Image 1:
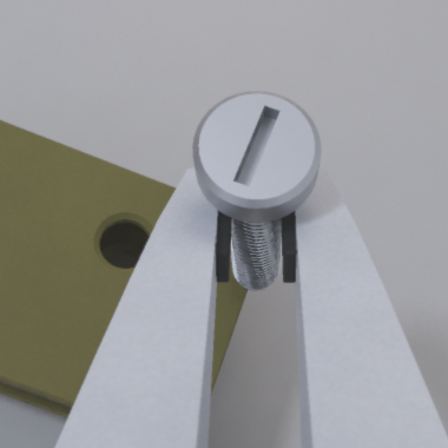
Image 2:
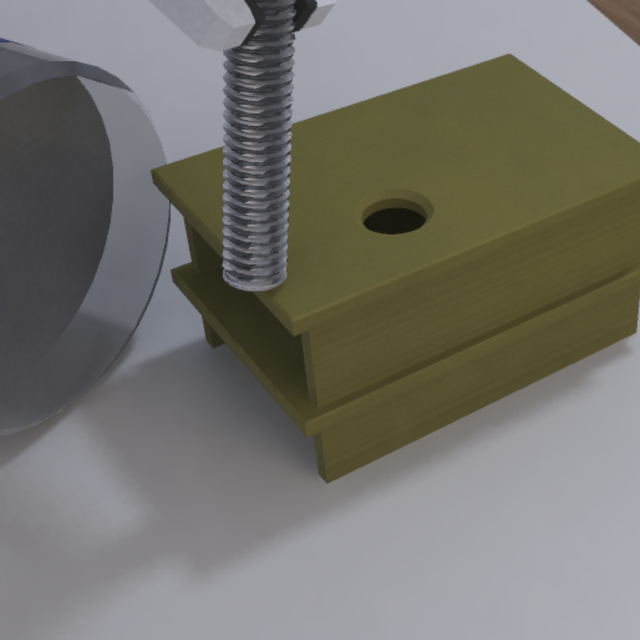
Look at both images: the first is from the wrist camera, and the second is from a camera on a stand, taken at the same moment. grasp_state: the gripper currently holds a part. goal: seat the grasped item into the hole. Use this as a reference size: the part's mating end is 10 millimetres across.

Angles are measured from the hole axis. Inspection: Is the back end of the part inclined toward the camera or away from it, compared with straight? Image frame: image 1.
The back end is inclined 4° toward the camera.
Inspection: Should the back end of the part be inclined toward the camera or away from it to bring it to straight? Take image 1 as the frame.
The back end should be inclined 4° away from the camera.
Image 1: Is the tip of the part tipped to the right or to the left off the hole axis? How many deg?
10° right
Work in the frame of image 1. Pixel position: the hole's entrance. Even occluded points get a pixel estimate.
(126, 242)
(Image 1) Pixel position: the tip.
(255, 269)
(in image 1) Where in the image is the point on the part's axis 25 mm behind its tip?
(256, 231)
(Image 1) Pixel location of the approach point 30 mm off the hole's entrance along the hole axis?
(135, 190)
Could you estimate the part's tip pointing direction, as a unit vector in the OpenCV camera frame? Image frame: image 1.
[-0.02, 0.36, 0.93]
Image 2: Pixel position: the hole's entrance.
(393, 211)
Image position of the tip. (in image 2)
(254, 277)
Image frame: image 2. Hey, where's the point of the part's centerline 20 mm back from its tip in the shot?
(257, 159)
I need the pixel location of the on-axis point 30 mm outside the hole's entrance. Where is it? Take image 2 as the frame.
(384, 50)
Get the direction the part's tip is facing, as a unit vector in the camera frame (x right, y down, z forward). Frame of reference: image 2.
[-0.15, 0.86, 0.49]
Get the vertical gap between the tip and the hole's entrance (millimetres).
1.0
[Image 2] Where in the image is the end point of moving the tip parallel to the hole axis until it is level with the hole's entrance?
(255, 282)
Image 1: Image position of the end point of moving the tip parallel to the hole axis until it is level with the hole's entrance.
(255, 270)
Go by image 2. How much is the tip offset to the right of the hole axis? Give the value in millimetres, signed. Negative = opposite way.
-23.0
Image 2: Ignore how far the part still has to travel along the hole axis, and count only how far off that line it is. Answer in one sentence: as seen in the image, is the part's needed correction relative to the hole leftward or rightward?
Its needed correction is rightward.
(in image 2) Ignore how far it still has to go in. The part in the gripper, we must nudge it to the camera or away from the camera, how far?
Away from the camera, 16.1 mm.
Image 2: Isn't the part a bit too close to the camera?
Yes
